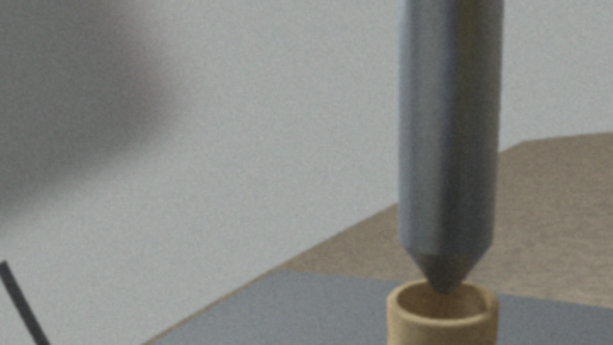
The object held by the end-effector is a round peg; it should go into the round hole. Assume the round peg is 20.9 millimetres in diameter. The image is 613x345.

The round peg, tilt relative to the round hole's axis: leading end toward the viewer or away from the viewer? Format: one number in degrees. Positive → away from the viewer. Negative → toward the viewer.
1
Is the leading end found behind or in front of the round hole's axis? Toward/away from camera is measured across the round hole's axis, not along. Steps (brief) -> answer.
Leading end at [444, 290], round hole at [443, 299]
Gap along the axis ≈ 0.2 mm
Pushed straight in, it lands at [444, 290]
Its miss has a component of 8.3 px away from the viewer
Scale that way ≈ 1.82 px/mm
Offset = 8.3 / 1.82 = 4.6 mm
=> behind
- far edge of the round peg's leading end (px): [444, 286]
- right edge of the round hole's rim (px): [491, 301]
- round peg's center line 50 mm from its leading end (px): [449, 66]
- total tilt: 1 deg
